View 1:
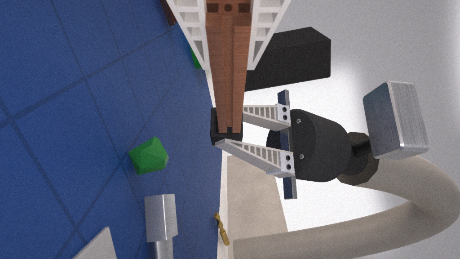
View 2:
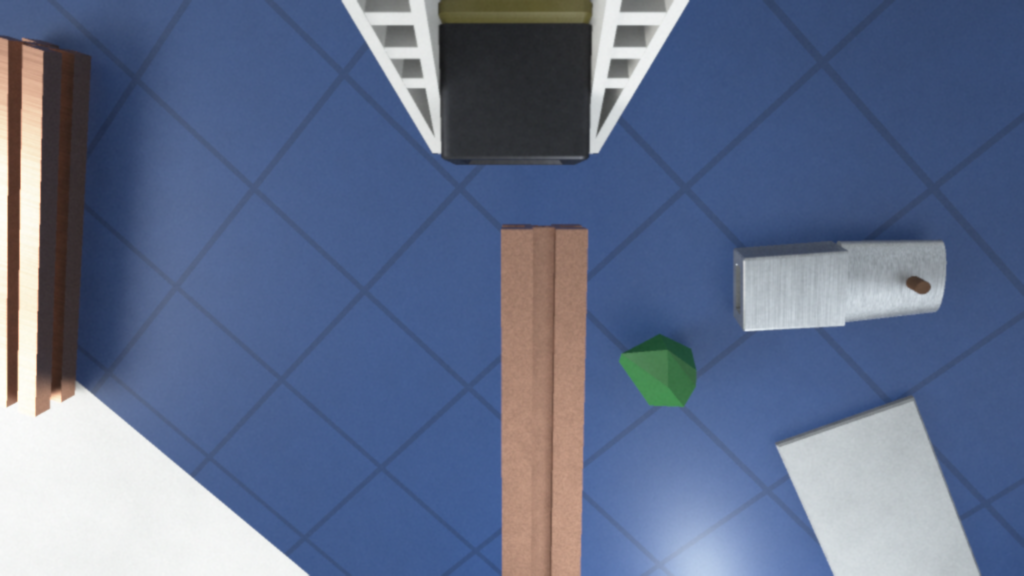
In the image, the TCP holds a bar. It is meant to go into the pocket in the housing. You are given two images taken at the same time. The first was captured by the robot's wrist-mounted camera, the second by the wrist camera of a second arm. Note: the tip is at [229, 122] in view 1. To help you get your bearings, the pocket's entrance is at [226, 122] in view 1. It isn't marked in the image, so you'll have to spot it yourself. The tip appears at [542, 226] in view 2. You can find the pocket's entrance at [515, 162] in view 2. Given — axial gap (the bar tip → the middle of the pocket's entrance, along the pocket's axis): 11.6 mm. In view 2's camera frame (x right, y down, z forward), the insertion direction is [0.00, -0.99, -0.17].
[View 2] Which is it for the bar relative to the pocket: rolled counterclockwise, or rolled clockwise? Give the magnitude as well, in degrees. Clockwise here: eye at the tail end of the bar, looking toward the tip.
0 degrees
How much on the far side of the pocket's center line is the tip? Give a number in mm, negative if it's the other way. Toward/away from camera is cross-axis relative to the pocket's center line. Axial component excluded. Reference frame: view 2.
-2.1
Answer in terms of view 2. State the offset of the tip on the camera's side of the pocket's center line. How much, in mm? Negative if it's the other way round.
2.1
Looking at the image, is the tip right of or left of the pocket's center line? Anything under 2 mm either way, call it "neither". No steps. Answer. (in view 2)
right
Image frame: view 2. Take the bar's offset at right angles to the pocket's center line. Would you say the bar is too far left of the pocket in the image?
No
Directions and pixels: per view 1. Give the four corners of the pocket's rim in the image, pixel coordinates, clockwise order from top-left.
[216, 112], [237, 112], [237, 132], [216, 132]
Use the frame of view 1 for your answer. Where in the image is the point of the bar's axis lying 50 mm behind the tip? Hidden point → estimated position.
[229, 90]
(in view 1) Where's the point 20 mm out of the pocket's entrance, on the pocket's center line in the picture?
[226, 111]
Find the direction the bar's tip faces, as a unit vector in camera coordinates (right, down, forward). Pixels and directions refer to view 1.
[0.00, 0.32, 0.95]
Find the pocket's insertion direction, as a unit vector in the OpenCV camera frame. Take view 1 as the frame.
[-0.01, 0.32, 0.95]
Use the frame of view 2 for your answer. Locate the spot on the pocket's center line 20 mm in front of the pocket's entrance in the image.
[515, 269]
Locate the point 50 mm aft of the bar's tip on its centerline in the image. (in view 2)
[540, 478]
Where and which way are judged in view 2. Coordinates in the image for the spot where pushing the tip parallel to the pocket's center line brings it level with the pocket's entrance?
[543, 161]
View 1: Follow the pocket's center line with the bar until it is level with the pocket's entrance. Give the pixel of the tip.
[229, 128]
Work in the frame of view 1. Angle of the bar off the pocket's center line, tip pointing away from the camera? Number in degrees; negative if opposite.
0
